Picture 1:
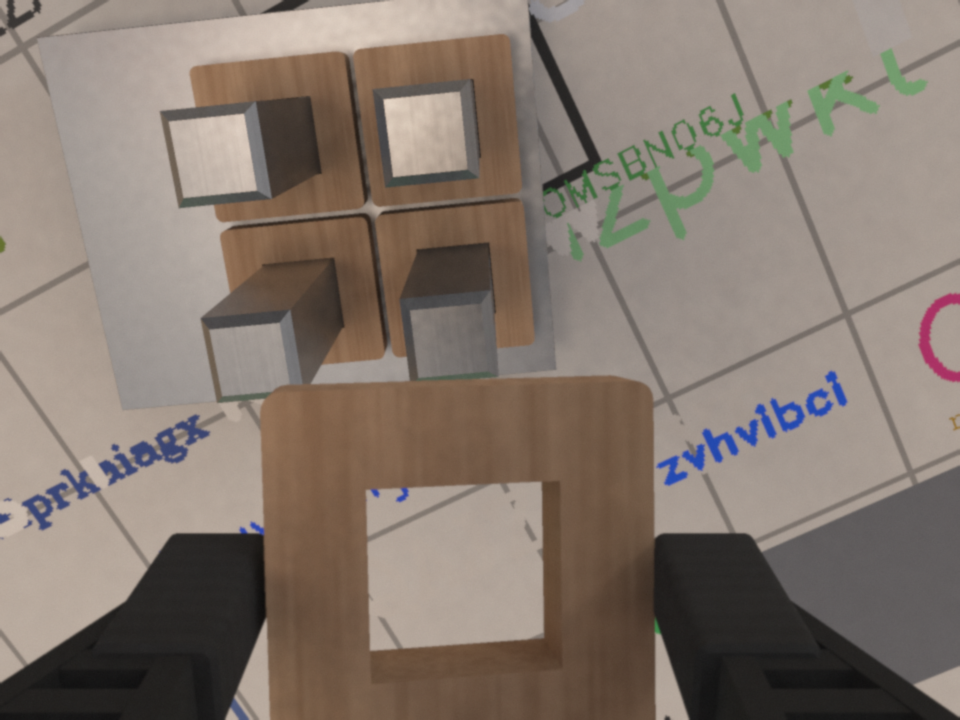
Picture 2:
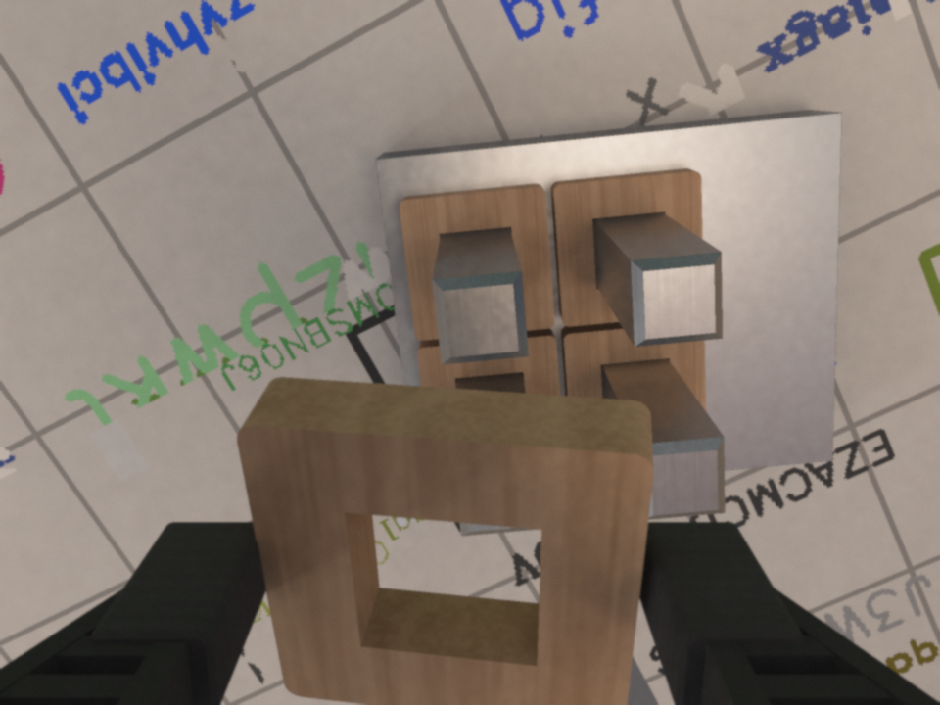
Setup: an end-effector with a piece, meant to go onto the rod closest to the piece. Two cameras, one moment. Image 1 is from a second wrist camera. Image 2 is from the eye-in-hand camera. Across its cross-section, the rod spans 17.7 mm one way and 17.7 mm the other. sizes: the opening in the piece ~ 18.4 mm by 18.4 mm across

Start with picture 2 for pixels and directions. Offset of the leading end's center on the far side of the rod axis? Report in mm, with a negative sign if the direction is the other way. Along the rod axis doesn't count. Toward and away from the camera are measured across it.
0.5

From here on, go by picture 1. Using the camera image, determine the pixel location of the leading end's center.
x=455, y=557

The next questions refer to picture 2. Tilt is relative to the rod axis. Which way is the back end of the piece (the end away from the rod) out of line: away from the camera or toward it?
Away from the camera

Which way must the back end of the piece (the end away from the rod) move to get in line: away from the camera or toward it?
Toward it

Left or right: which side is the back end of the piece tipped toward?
Left

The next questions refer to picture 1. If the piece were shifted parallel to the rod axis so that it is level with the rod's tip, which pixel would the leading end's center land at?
x=467, y=338

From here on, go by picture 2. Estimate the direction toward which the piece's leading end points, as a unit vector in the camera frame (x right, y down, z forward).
[0.15, -0.51, 0.85]

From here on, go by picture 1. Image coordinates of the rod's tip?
x=449, y=341

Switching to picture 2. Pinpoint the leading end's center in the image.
x=458, y=533

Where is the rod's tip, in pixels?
x=481, y=321

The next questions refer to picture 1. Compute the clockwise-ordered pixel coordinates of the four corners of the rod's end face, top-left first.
x=410, y=310, x=481, y=303, x=487, y=371, x=418, y=378

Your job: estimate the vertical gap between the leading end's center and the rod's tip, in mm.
83.8 mm

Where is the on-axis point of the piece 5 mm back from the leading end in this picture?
x=462, y=571

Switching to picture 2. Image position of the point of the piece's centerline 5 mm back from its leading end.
x=450, y=567

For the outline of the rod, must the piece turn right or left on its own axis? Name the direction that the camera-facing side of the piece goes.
Left

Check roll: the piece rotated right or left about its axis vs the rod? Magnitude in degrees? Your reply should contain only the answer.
Right, 5.6 degrees

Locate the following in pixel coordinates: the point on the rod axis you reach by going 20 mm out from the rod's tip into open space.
x=482, y=351

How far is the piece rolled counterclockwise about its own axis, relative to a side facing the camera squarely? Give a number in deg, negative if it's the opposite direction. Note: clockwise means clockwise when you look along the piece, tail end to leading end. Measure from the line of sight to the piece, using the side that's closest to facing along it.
11.1

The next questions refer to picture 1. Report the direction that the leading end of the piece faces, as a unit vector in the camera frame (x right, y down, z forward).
[-0.15, -0.05, 0.99]

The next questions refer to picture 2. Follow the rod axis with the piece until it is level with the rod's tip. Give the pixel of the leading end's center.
x=463, y=324

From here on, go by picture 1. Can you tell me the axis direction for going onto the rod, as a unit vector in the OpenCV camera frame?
[0.00, -0.29, 0.96]

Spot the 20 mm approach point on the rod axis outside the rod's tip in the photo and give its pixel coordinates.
x=445, y=373

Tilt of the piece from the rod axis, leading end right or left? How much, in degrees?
Left, 7.2 degrees
